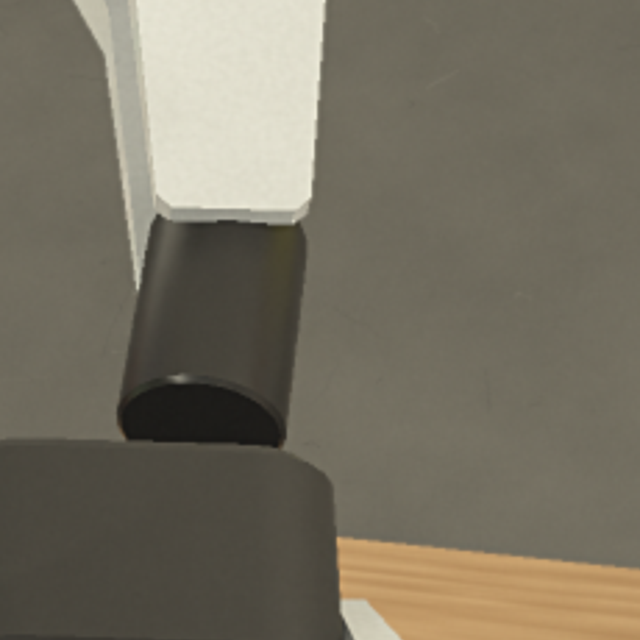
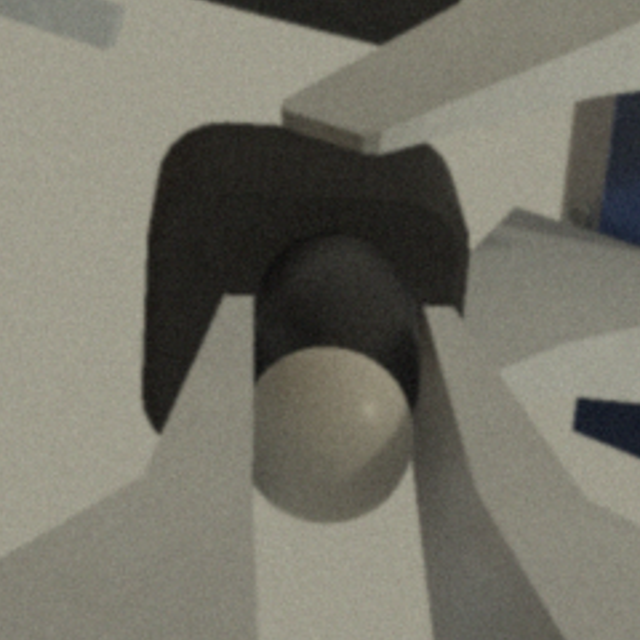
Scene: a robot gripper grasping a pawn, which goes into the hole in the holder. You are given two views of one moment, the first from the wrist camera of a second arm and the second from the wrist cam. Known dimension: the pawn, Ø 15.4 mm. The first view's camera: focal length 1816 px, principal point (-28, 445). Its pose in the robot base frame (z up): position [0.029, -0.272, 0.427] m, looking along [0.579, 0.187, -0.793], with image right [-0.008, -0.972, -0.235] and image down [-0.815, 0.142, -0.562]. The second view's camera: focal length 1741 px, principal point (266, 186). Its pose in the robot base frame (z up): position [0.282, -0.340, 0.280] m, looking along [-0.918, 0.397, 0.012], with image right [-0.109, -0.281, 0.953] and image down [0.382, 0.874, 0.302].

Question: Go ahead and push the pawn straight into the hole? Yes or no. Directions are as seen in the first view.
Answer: No. Tilt the pawn's back end 8° left and 5° toward the camera, pivoting on its leading end. Shift the pawn 3 mm left. Then slide it straight in.
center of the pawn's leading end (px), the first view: (199, 431)
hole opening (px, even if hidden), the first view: (168, 512)
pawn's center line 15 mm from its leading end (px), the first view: (218, 302)
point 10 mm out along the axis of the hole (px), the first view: (167, 414)
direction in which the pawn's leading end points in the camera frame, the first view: [-0.19, 0.82, -0.55]
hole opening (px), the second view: (333, 301)
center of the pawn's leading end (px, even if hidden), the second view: (339, 308)
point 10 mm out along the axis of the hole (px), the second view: (336, 342)
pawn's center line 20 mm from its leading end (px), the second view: (333, 368)
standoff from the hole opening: 8 mm
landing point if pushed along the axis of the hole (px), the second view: (336, 276)
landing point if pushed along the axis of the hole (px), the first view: (201, 512)
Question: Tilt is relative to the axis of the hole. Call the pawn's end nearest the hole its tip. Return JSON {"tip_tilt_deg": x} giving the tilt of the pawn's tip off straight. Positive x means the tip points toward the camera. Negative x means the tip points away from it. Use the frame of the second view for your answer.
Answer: {"tip_tilt_deg": -9}
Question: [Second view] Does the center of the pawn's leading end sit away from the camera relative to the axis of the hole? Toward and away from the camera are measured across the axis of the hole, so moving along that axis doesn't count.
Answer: no
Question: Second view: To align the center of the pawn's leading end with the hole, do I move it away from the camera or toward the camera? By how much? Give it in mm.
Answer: 3 mm away
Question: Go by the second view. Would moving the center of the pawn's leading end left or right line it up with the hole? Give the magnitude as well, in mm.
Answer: 1 mm left
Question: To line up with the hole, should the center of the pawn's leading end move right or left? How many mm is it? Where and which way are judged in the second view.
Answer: 1 mm left
